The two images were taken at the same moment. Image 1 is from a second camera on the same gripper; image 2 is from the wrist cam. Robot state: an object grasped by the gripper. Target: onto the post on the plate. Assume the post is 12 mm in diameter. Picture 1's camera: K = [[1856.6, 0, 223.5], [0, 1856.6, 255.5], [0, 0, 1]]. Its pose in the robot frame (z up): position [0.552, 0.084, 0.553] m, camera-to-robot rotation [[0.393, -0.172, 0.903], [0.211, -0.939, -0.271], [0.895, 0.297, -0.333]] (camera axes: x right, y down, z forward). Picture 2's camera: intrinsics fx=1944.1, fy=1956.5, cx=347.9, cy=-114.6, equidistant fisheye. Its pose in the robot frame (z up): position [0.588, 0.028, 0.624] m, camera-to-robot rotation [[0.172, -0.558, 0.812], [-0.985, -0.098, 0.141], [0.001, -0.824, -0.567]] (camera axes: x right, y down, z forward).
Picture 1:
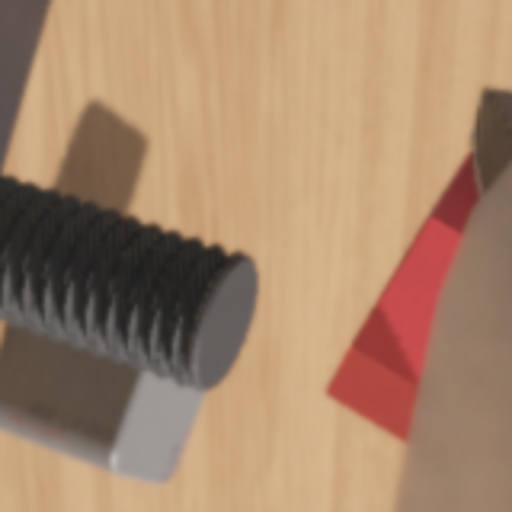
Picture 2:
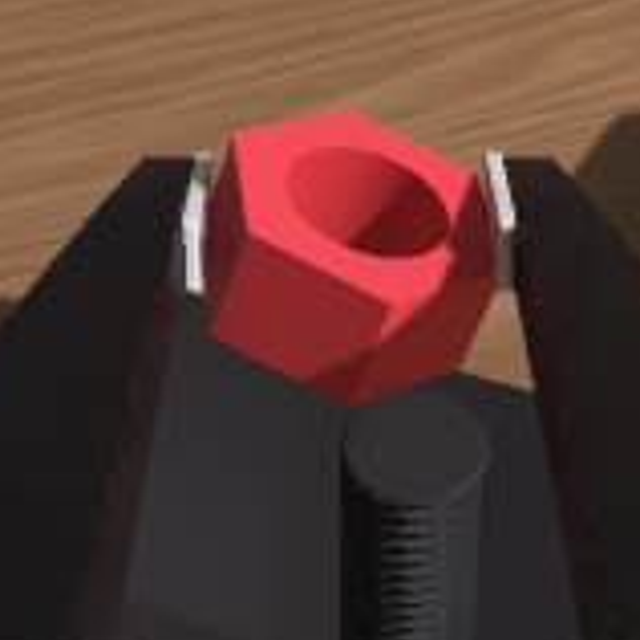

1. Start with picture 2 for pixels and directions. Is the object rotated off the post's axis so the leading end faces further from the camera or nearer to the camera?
Nearer

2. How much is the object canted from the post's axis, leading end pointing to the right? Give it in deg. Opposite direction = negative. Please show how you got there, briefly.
Leading end at (326, 304)
10 mm back along its center line: (367, 203)
If it were straight, that would be at (325, 208)
The difference has a component of 41.4 px to the right
At about 13.9 px/mm, that's 41.4 / 13.9 = 3.0 mm
Its back end leans asin(3.0 / 10) = 17° that way, so its leading end points to the left
So: -17

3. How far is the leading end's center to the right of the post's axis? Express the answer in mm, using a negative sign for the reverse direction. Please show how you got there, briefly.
Leading end at (326, 304), post at (415, 443)
Gap along the axis ≈ 11.3 mm
Pushed straight on, it lands at (327, 401)
Its miss has a component of 87.9 px to the left
Scale that way ≈ 12.78 px/mm
Offset = 87.9 / 12.78 = 6.9 mm
So: -6.9

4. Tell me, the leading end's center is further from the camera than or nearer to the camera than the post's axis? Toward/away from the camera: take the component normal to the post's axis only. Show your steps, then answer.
Picture 2: leading end at (326, 304), post at (415, 443)
Picture 1: leading end at (395, 272), post at (229, 324)
Let g be the gap along the axis, d the offset away from picture 2's camera, and s the offset to the right in picture 2
s ≈ -6.9 mm
In picture 2 it looks 10.2 mm out along the axis: 0.63 g + 0.77 d + 0.03 s = 10.2
In picture 1 it looks 10.9 mm out along the axis: 0.95 g + 0.28 d + 0.15 s = 10.9
Solving: g = 11.3 mm, d = 4.3 mm
So: Further

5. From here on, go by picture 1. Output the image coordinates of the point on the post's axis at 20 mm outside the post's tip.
(466, 406)

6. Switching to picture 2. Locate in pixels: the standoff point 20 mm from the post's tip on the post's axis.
(421, 264)

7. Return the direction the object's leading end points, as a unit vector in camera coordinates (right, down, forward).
[-0.30, 0.84, 0.45]

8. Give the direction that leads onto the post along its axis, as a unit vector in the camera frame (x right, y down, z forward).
[0.00, 0.82, 0.57]

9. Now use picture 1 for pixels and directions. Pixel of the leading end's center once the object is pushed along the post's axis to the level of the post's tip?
(264, 229)

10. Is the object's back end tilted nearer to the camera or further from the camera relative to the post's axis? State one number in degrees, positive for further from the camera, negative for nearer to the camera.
14

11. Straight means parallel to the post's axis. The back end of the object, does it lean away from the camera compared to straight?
Yes

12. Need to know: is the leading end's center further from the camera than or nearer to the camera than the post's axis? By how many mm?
Further, 0.8 mm

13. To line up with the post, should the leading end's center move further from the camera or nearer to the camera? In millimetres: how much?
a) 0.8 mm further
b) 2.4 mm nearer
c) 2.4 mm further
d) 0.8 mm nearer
d
